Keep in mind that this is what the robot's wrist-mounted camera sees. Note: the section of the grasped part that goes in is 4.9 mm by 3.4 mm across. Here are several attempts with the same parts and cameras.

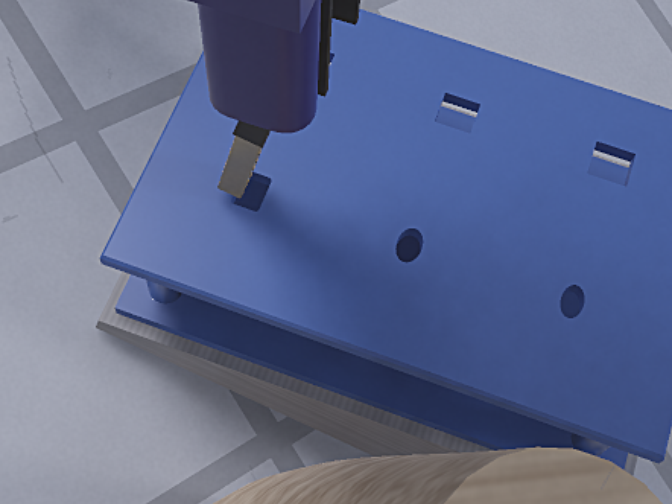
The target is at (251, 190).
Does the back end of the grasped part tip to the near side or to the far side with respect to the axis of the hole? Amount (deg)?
2 deg to the near side
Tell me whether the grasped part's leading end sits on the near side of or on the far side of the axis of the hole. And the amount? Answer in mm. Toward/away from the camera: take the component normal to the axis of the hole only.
0.7 mm to the far side
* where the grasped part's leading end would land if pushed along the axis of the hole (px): (235, 185)
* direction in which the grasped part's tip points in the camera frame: [-0.23, 0.33, 0.91]

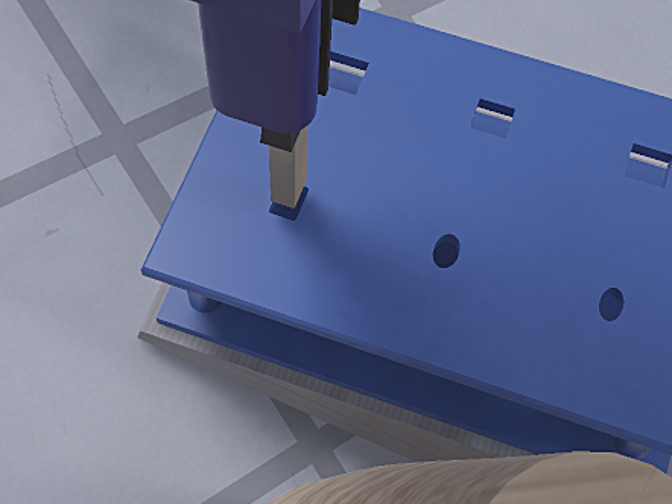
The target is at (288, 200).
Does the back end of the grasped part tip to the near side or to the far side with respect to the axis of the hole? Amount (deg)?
0 deg
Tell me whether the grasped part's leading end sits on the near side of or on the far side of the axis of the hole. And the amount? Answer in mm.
0.0 mm
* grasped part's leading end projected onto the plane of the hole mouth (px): (288, 200)
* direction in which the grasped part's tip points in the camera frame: [0.00, 0.38, 0.92]

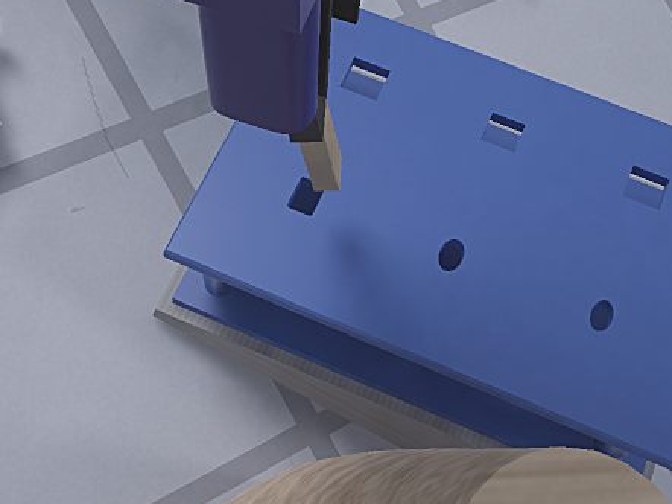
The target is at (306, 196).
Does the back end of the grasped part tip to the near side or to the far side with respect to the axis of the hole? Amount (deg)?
4 deg to the near side
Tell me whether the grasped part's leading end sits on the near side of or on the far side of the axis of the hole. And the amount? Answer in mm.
2.1 mm to the near side
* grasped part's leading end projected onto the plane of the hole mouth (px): (323, 211)
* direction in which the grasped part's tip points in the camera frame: [0.17, 0.32, 0.93]

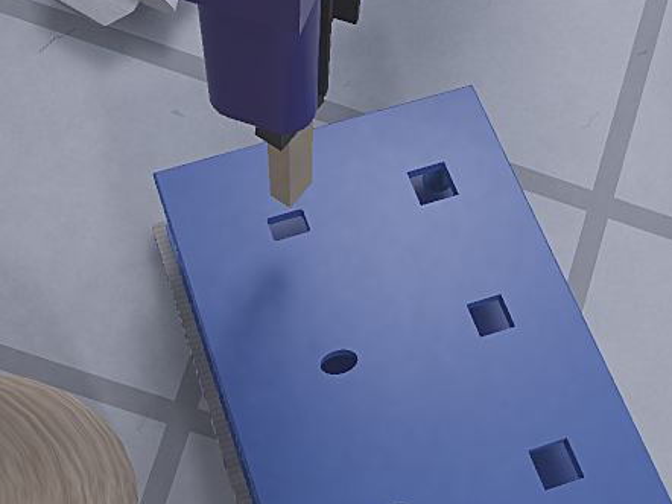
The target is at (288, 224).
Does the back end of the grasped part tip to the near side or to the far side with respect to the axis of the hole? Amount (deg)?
0 deg
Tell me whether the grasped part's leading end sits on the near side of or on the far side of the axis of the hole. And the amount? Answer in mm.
1.1 mm to the near side
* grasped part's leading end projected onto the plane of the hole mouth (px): (291, 231)
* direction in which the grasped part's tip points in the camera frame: [0.01, 0.38, 0.93]

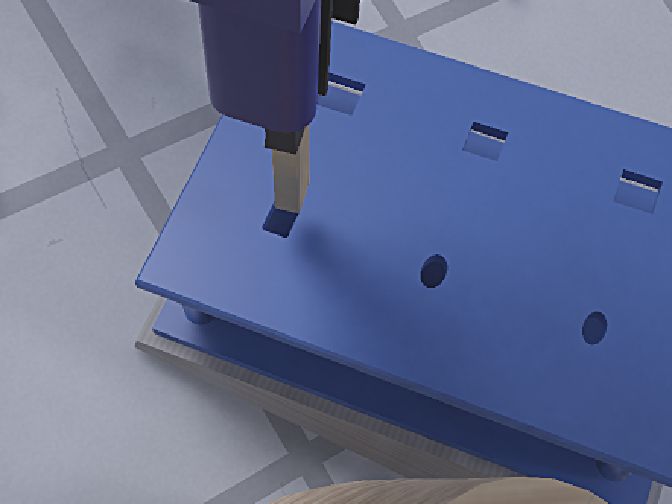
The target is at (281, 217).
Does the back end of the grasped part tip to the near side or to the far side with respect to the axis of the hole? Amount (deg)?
1 deg to the far side
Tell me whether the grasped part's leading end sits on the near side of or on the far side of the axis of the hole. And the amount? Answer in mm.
0.3 mm to the near side
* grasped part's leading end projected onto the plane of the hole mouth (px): (292, 219)
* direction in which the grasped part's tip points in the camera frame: [0.02, 0.41, 0.91]

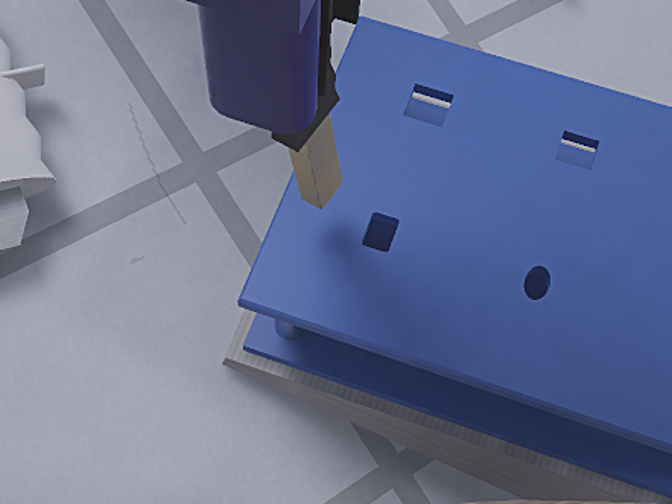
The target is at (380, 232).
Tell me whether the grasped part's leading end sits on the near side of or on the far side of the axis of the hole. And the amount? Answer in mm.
1.5 mm to the far side
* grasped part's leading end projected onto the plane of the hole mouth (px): (320, 215)
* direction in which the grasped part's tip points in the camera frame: [0.15, 0.39, 0.91]

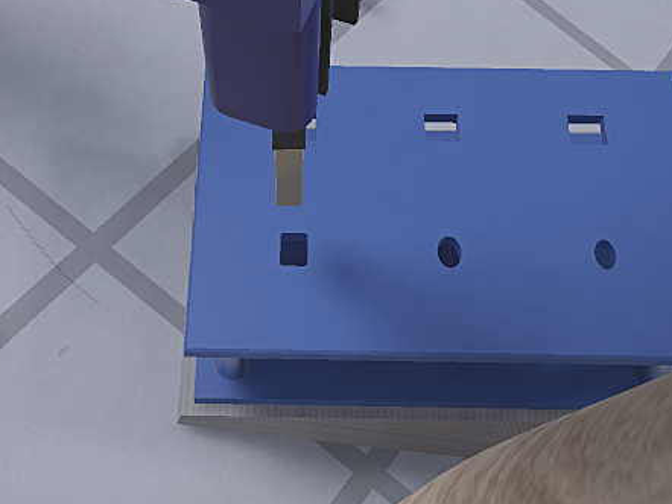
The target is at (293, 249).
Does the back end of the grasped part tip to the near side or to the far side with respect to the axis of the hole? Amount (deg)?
4 deg to the near side
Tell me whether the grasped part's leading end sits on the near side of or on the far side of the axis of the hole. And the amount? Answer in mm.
1.6 mm to the far side
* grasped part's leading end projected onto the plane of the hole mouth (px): (288, 239)
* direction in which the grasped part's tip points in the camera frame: [0.00, 0.38, 0.92]
